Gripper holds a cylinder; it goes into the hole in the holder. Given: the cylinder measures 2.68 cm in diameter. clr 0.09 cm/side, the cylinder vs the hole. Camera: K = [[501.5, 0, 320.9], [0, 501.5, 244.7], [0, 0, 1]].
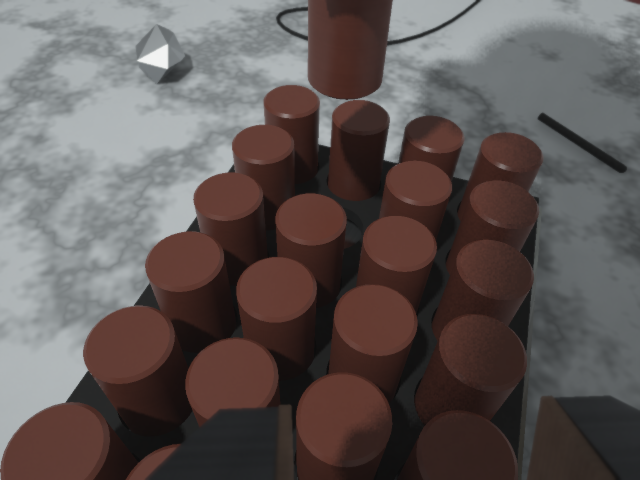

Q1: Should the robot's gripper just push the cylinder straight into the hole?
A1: Yes. It's lined up and straight, so guide it straight in.
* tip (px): [344, 80]
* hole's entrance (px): [333, 226]
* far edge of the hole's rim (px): [335, 205]
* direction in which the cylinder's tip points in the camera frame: [-0.03, 0.65, 0.76]
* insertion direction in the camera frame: [-0.03, 0.65, 0.76]
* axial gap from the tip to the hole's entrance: 78 mm
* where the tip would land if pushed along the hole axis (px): [333, 226]
